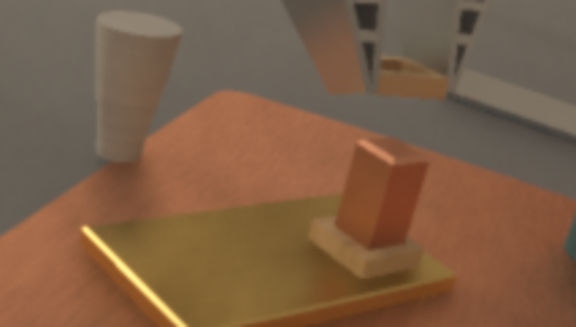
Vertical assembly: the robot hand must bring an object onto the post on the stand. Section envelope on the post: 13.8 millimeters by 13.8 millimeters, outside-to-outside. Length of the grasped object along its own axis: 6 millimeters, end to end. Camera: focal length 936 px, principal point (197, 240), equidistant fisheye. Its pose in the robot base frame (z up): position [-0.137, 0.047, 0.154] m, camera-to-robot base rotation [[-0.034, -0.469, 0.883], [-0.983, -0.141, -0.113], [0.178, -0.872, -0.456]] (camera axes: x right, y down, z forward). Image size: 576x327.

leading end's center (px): (389, 85)
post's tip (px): (394, 147)
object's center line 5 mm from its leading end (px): (392, 67)
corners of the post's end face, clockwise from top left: (364, 139), (394, 137), (424, 155), (394, 158)
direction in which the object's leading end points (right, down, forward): [-0.12, 0.91, 0.39]
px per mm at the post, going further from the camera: 1.3
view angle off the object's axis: 78°
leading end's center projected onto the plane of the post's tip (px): (379, 124)
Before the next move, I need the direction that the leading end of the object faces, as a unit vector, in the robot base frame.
[-0.08, -0.05, -1.00]
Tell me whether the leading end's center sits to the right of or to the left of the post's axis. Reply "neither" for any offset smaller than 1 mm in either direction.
left
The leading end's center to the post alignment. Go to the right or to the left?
right
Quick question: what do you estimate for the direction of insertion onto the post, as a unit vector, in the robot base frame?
[0.00, 0.00, -1.00]
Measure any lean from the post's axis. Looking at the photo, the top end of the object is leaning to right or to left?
left
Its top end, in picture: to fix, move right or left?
right
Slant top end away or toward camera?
toward
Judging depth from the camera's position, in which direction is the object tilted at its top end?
Away from the camera's position
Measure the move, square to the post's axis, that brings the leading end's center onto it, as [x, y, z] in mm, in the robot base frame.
[-15.8, -0.7, 0.0]
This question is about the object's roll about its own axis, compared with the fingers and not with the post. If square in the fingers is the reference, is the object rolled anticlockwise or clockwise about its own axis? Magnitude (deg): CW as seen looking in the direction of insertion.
clockwise, 16°
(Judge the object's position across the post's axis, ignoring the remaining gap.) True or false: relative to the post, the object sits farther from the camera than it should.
True
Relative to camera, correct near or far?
Near
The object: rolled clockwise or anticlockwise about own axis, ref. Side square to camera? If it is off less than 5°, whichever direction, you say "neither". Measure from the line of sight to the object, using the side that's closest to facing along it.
anticlockwise
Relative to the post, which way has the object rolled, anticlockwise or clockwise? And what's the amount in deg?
clockwise, 16°
